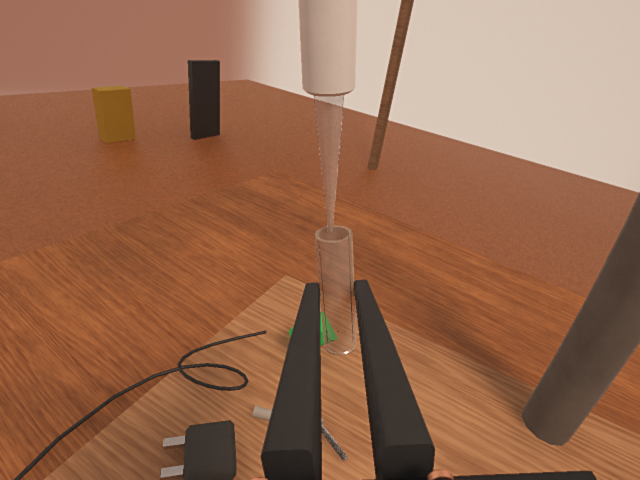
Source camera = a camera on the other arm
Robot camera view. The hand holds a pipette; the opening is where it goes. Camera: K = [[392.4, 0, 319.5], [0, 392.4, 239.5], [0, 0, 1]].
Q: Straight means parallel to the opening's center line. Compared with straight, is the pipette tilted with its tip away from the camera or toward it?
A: It's tilted with its tip away from the camera.
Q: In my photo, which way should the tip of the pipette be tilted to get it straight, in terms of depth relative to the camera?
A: Toward the camera
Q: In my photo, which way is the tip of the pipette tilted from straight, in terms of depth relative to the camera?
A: Away from the camera
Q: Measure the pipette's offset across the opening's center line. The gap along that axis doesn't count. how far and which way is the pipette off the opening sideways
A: 1.1 mm left
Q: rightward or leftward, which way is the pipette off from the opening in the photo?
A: leftward
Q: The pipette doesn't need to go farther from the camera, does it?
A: No, it doesn't.
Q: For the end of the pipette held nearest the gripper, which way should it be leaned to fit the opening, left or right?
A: left
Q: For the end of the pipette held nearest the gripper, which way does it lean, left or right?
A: right
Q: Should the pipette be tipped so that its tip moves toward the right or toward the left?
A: Its tip should move toward the right.
